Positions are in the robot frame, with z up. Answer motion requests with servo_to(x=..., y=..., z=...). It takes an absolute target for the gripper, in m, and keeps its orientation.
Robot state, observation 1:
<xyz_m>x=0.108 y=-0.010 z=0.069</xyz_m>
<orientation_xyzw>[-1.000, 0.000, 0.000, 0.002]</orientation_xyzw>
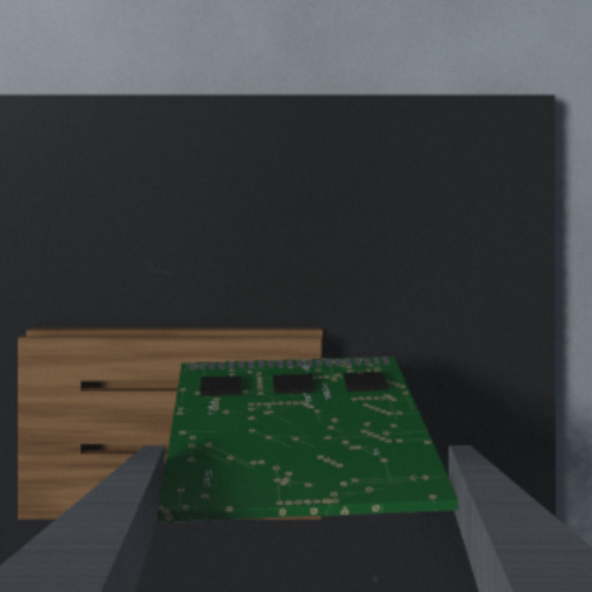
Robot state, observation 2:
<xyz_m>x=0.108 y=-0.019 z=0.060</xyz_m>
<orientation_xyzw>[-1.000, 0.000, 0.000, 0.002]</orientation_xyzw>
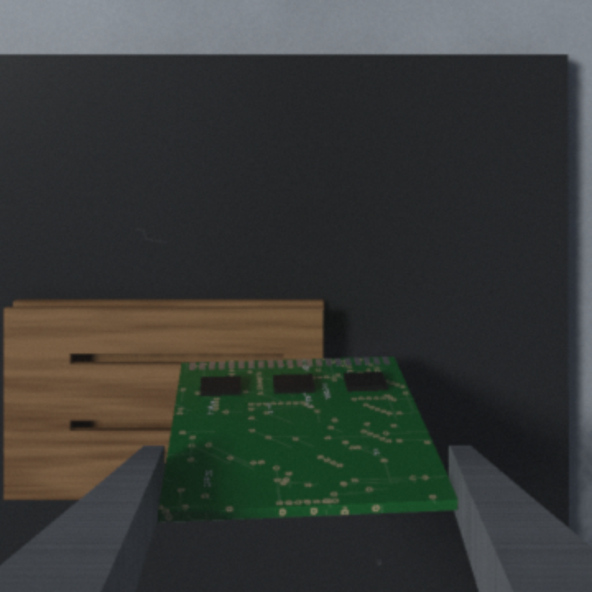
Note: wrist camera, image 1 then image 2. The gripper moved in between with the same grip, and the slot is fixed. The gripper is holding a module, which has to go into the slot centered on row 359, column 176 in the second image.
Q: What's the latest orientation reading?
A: [-1.000, 0.000, 0.000, 0.002]

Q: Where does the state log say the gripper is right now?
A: x=0.108 y=-0.019 z=0.060

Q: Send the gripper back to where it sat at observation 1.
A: servo_to(x=0.108, y=-0.010, z=0.069)

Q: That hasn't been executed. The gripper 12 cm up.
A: servo_to(x=0.108, y=-0.019, z=0.180)
